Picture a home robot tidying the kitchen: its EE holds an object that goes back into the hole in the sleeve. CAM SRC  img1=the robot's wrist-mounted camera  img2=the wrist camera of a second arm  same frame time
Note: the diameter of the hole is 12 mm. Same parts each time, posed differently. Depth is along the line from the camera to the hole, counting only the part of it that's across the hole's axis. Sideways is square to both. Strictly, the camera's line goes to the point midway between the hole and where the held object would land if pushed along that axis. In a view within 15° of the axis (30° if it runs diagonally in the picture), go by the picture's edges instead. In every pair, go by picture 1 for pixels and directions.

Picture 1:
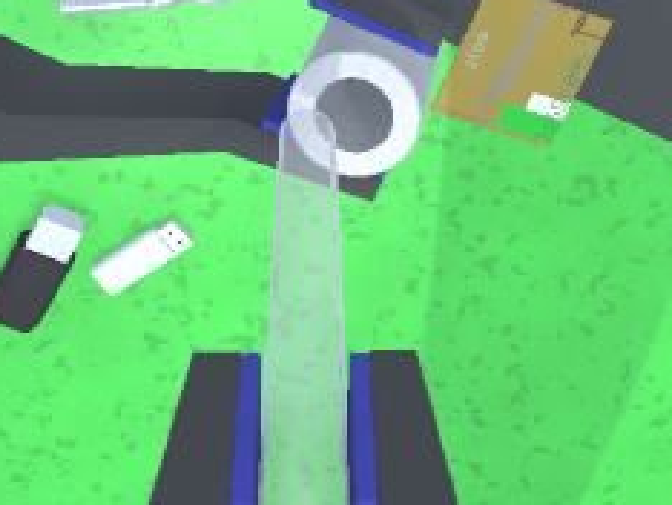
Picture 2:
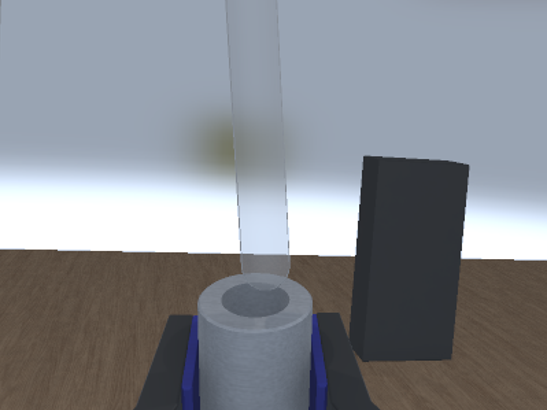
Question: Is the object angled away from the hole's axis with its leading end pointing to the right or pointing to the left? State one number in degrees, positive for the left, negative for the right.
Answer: 9
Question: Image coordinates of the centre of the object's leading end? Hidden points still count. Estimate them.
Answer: (307, 125)
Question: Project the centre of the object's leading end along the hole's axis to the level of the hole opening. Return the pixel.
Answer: (313, 111)

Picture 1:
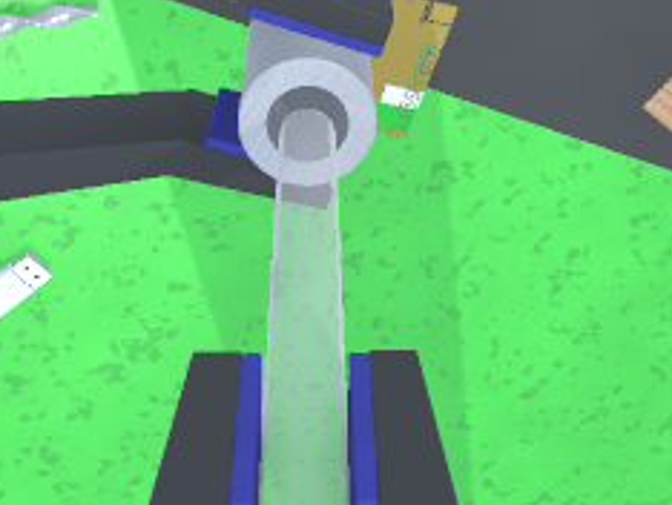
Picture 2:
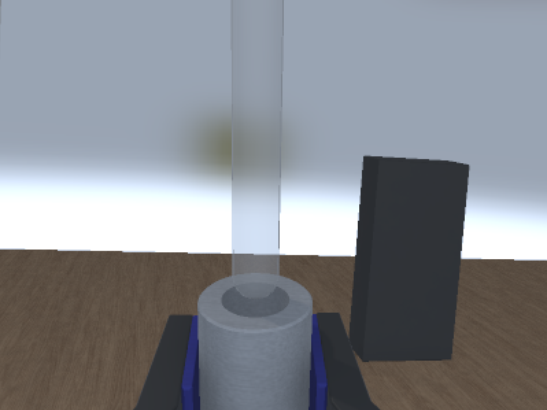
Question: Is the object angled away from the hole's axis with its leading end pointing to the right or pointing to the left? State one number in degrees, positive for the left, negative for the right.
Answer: 0
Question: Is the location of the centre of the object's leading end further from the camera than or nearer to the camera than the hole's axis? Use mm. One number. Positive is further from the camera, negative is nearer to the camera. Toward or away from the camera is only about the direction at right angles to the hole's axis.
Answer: 0.0
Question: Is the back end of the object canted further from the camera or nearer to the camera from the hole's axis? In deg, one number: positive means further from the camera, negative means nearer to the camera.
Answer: 0
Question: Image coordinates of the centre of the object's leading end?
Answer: (307, 125)
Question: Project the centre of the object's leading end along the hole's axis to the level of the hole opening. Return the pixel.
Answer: (307, 124)

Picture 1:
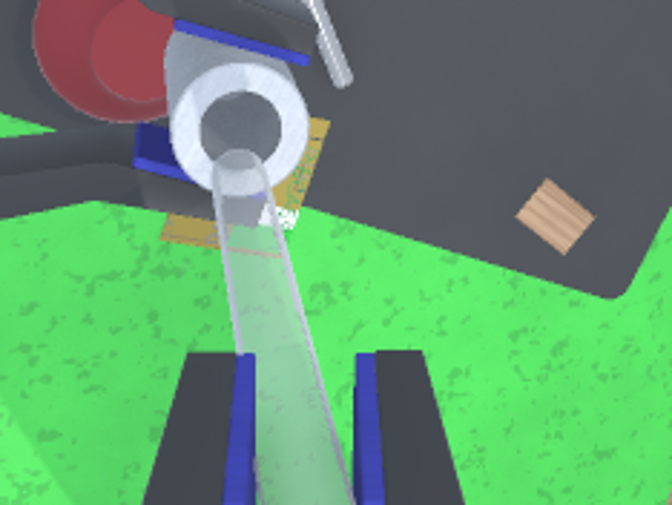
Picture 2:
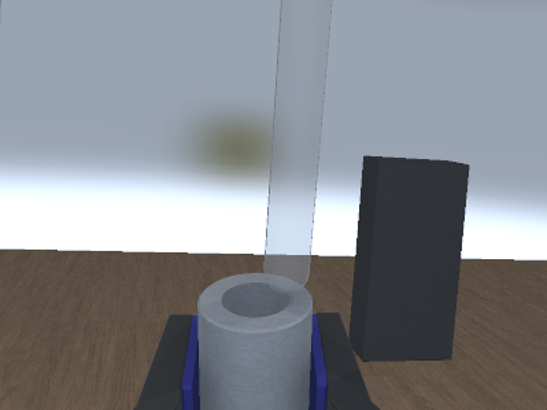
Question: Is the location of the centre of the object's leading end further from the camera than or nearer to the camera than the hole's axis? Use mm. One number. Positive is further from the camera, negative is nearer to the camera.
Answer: 5.0
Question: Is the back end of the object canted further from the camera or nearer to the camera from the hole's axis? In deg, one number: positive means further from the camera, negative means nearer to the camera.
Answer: 3
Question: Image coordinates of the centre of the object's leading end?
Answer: (236, 167)
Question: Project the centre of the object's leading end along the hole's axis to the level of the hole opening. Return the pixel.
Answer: (236, 165)

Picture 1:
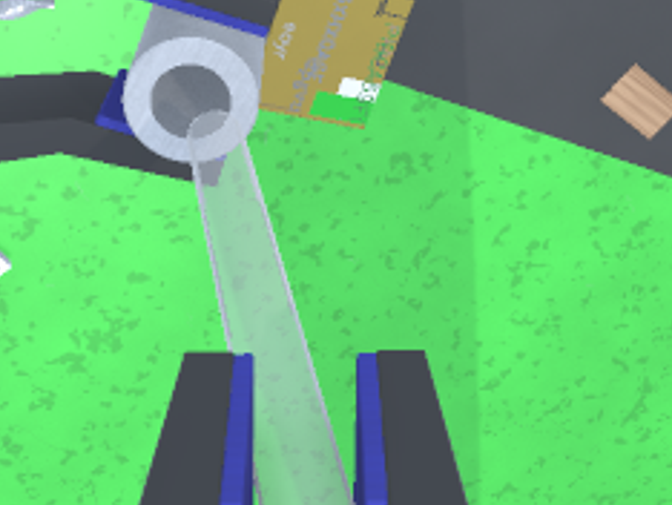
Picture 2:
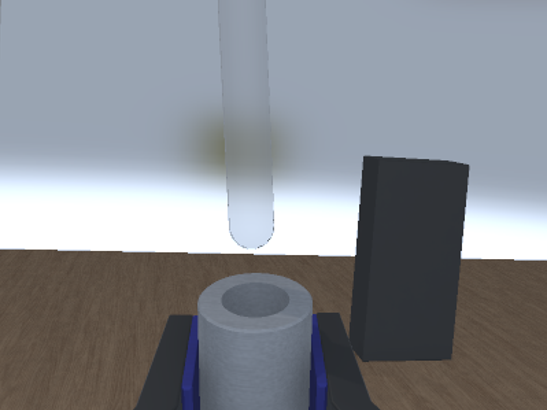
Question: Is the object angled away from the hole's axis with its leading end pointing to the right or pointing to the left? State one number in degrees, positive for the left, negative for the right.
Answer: 10
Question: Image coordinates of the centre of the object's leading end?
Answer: (212, 127)
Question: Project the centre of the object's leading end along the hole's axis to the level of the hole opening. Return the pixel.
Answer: (216, 105)

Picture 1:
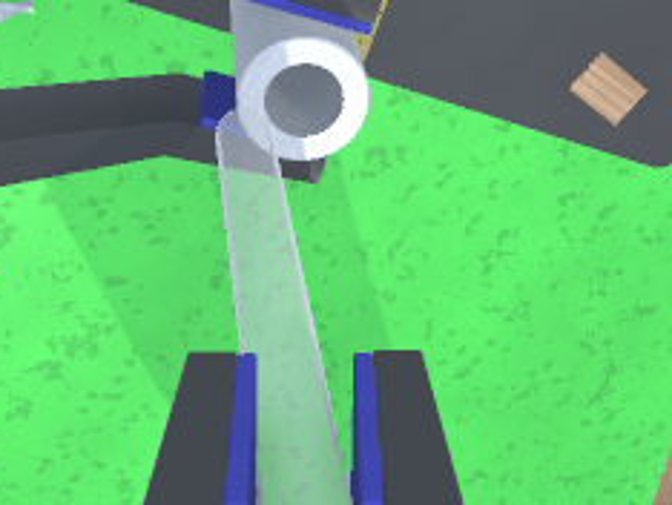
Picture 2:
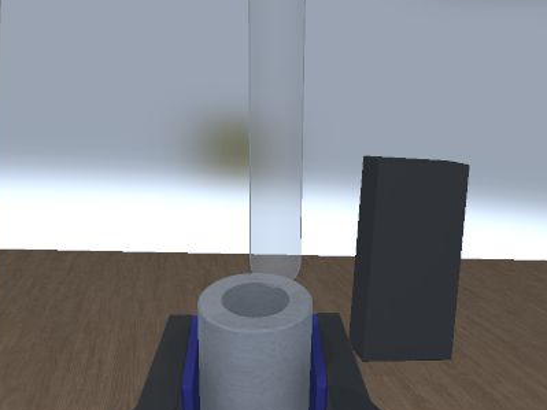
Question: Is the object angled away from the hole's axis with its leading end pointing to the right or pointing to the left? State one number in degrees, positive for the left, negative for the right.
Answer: 2
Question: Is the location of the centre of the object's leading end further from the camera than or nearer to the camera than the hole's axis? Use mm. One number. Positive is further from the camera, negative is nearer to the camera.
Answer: -0.9
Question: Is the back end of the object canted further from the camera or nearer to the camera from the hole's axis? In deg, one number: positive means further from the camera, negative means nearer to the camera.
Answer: 0
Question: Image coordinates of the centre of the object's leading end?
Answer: (242, 125)
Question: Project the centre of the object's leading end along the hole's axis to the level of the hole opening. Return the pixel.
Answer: (240, 103)

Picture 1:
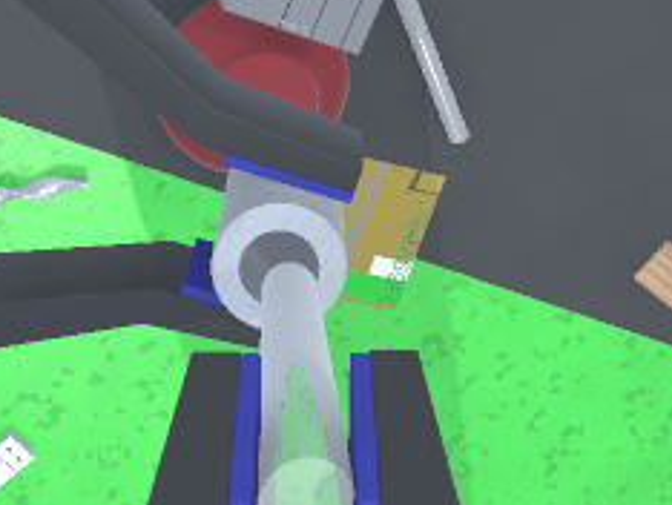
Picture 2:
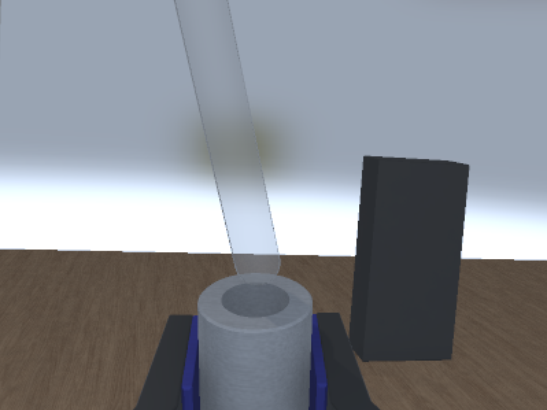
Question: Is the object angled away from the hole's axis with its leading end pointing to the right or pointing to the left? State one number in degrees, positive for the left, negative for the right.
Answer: 1
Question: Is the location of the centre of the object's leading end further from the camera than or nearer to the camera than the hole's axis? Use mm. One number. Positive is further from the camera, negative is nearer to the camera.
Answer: 1.5
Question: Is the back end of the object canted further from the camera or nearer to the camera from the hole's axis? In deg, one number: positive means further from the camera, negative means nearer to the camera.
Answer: -11
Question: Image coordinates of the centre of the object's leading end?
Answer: (288, 285)
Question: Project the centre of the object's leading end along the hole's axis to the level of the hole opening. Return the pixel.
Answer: (289, 278)
